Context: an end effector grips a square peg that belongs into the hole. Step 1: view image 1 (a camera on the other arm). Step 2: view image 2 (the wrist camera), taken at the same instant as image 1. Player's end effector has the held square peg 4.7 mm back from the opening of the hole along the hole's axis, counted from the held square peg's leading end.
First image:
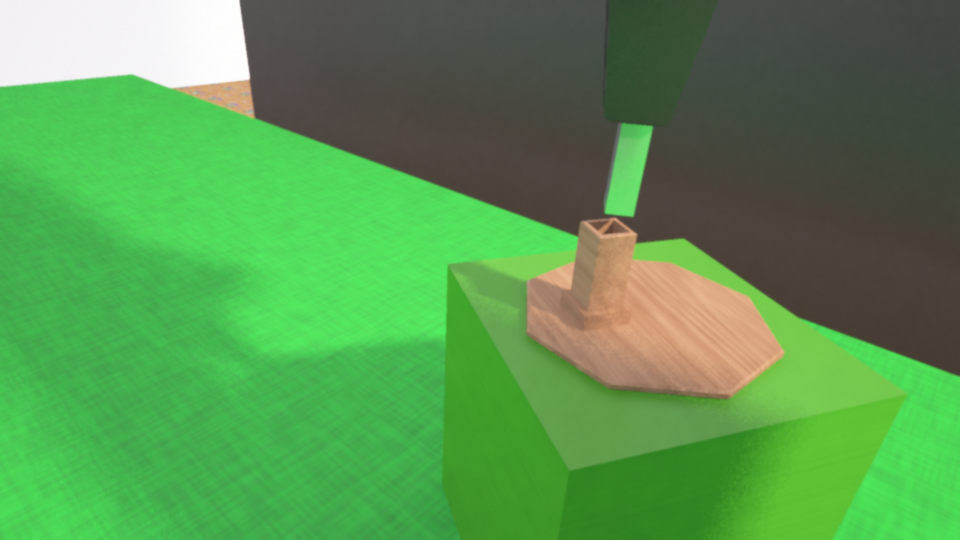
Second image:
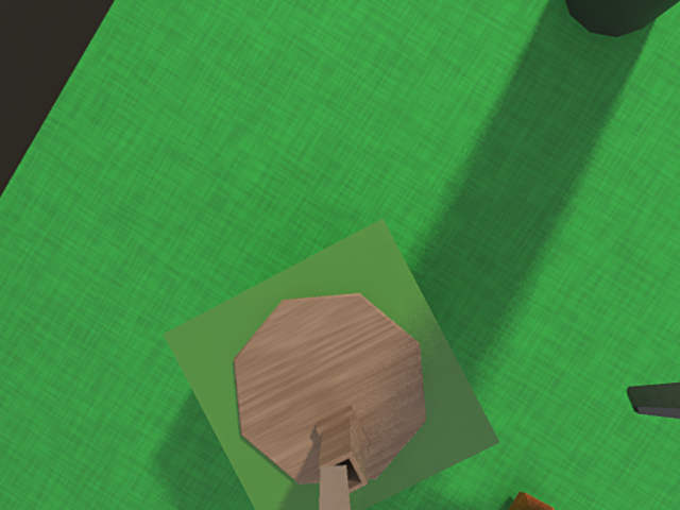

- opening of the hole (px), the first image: (608, 227)
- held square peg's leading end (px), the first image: (618, 209)
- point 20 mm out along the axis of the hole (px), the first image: (619, 159)
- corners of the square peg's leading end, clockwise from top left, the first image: (603, 202), (630, 205), (633, 216), (604, 213)
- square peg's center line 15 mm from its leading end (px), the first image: (628, 159)
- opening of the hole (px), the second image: (343, 476)
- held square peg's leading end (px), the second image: (333, 478)
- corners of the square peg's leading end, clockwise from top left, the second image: (320, 466), (346, 465), (347, 491), (321, 492)
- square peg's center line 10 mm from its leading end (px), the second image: (334, 500)
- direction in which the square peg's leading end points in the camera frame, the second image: [-0.01, 0.00, 1.00]
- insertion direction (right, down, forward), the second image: [0.03, -0.02, 1.00]
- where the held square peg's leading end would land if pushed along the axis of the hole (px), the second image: (334, 469)
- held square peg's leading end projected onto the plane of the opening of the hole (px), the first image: (615, 224)
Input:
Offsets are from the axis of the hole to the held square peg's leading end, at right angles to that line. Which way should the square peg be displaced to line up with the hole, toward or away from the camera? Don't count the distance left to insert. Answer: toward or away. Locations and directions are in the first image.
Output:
toward
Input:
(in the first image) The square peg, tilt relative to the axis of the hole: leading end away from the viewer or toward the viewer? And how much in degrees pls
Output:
3° away
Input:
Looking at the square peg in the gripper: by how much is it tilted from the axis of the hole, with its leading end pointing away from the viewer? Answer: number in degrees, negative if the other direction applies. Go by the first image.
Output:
3
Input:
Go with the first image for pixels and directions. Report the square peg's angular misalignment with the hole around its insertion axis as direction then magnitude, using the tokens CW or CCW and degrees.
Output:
CW 26
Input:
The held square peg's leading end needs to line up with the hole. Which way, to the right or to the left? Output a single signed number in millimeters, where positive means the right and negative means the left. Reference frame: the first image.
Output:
-1.9
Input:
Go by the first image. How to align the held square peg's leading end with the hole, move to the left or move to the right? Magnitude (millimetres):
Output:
1.9 mm left
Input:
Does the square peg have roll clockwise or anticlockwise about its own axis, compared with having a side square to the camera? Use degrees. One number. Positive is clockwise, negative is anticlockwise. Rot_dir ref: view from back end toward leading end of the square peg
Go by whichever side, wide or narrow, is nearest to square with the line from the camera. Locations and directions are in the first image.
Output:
-8
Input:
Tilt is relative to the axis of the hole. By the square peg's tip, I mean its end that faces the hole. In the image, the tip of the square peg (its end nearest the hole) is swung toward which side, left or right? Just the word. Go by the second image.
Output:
left
